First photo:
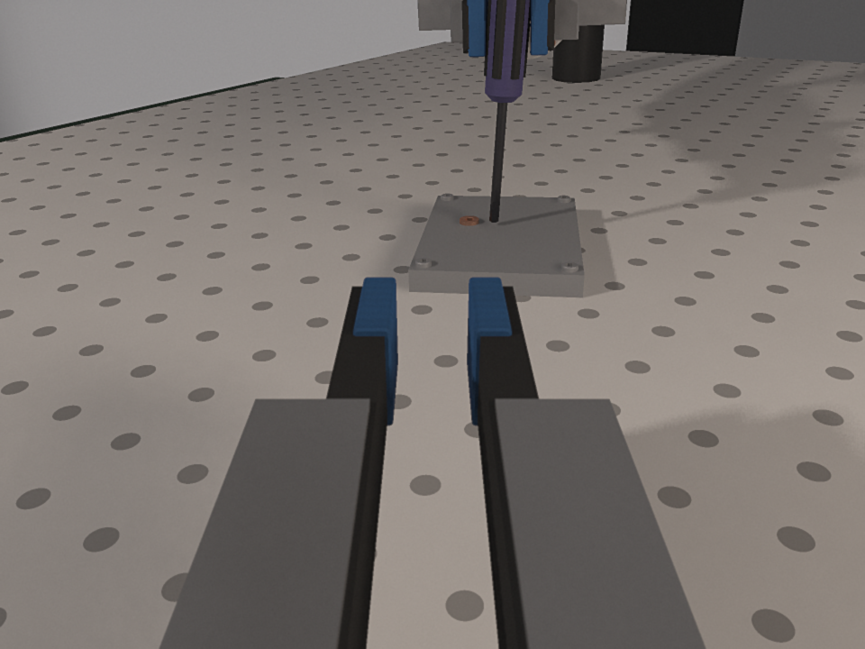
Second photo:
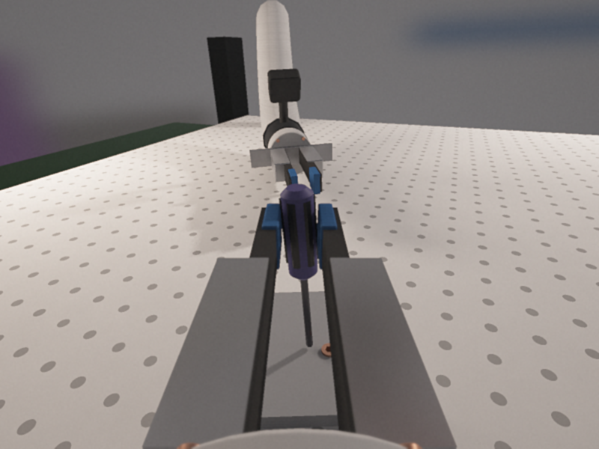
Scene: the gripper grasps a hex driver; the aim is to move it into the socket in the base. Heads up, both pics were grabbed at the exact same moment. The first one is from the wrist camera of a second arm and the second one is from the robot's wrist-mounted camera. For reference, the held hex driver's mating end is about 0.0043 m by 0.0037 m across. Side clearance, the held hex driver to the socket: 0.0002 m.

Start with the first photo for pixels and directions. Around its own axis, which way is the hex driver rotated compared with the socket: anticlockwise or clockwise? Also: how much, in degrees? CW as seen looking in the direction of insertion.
Can't tell exactly from this view: probably between 32.0° clockwise and 8.0° anticlockwise. A closer look or another angle would help.

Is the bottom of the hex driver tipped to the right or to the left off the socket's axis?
Left

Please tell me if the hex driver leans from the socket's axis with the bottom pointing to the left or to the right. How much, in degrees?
Left, 3.2°

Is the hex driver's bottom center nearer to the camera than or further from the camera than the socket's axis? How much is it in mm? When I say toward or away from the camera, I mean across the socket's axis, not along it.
Nearer, 4.1 mm

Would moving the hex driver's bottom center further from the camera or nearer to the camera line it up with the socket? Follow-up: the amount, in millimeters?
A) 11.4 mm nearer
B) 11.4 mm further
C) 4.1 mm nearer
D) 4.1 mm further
D

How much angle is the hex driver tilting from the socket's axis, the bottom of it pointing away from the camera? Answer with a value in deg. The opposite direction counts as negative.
0.0
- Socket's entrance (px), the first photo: [469, 218]
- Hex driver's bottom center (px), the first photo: [493, 221]
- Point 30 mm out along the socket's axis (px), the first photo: [469, 155]
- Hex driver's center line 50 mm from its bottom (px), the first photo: [502, 110]
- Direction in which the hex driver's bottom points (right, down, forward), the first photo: [-0.03, 0.88, 0.47]
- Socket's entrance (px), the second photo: [328, 349]
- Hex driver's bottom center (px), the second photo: [309, 345]
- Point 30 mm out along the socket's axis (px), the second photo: [330, 311]
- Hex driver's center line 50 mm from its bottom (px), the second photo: [304, 280]
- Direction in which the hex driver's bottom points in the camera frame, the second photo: [0.07, 0.88, 0.47]
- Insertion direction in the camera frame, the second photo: [0.02, 0.88, 0.47]
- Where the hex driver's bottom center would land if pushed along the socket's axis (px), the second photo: [309, 345]
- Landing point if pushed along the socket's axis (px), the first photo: [493, 221]
